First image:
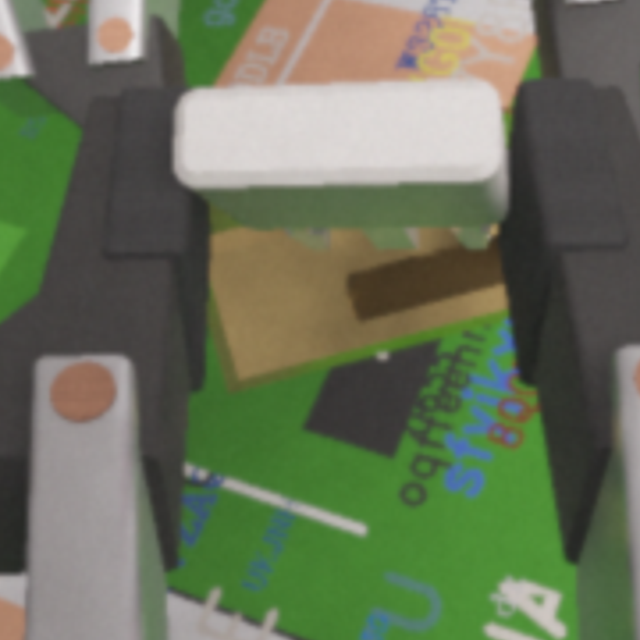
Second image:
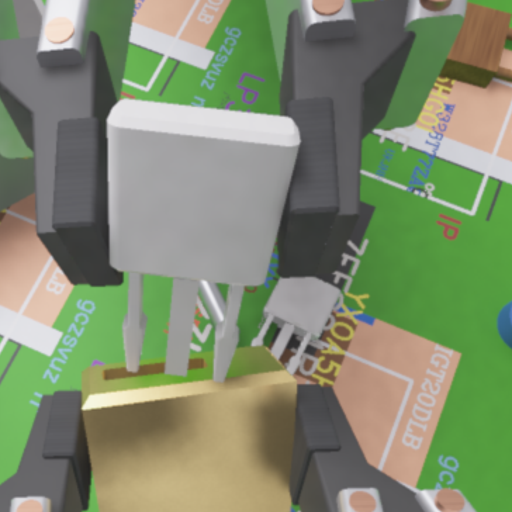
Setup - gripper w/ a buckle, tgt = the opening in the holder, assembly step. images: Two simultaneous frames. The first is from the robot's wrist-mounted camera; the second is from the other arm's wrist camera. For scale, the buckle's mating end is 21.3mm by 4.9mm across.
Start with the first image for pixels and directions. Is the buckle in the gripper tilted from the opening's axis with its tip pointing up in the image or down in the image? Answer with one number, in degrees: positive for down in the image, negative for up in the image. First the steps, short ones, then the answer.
Tip at x=398, y=228
30 mm back along its center line: x=361, y=173
If it were straight, that would be at x=422, y=293
The difference has a component of 114.3 px up in the image
At about 11.2 px/mm, that's 114.3 / 11.2 = 10.2 mm
Its tail end leans asin(10.2 / 30) = 20° that way, so its tip points down in the image
=> +20

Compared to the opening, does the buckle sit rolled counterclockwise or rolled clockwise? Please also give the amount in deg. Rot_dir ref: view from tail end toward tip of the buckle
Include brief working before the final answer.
Across its tip, its midline runs from x=312, y=229 to x=486, y=226
Matched to the opening, that would run from x=314, y=250 to x=483, y=205
So it's rolled about 14° clockwise
=> 14° clockwise

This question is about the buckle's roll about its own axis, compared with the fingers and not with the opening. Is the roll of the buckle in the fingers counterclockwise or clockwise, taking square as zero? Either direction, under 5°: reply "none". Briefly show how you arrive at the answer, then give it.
Across its tip, its midline runs from x=312, y=229 to x=486, y=226
Square in the fingers, that would run from x=312, y=232 to x=486, y=224
So it's rolled about 2° clockwise
=> none

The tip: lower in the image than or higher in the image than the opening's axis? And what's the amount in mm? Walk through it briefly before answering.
Tip at x=398, y=228, opening at x=444, y=273
Gap along the axis ≈ 2.6 mm
Pushed straight in, it lands at x=396, y=223
Its miss has a component of 50.0 px up in the image
Scale that way ≈ 8.76 px/mm
Offset = 50.0 / 8.76 = 5.7 mm
=> 5.7 mm higher

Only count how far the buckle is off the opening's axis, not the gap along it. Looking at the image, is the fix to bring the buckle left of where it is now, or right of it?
The fix is to bring it right.

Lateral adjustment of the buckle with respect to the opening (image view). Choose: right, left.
Right
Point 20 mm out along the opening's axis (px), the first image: x=466, y=320
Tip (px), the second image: x=176, y=368
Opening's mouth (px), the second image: x=154, y=368
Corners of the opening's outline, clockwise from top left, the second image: x=101, y=369, x=203, y=357, x=208, y=367, x=102, y=380
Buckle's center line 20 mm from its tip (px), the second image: x=186, y=284
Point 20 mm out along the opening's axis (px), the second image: x=146, y=274
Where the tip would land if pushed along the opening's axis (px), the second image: x=177, y=379

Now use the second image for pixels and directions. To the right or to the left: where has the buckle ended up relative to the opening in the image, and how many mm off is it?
To the right, 4.5 mm

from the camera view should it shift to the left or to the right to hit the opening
to the left
